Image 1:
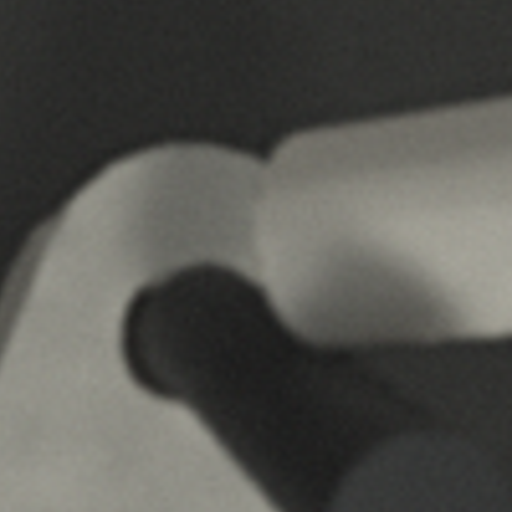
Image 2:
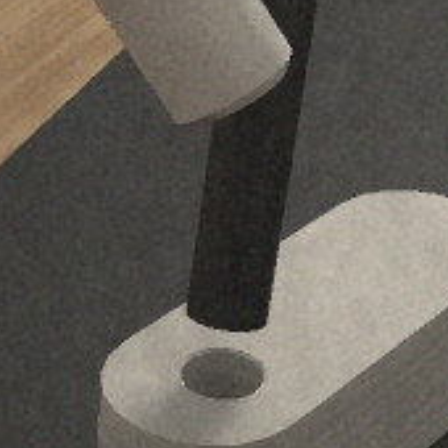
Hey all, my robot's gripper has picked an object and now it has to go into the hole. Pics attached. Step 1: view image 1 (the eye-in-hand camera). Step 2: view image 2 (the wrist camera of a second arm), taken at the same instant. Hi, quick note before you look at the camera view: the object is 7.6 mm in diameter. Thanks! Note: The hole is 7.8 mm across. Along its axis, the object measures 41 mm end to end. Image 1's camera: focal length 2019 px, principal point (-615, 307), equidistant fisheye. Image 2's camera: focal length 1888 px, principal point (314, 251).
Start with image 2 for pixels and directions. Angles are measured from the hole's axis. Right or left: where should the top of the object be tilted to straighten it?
left
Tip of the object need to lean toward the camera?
No
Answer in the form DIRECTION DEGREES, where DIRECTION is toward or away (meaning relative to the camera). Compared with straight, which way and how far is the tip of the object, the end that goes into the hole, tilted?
toward 14
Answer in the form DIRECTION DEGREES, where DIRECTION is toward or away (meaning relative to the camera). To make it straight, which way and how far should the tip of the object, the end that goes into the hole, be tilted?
away 14
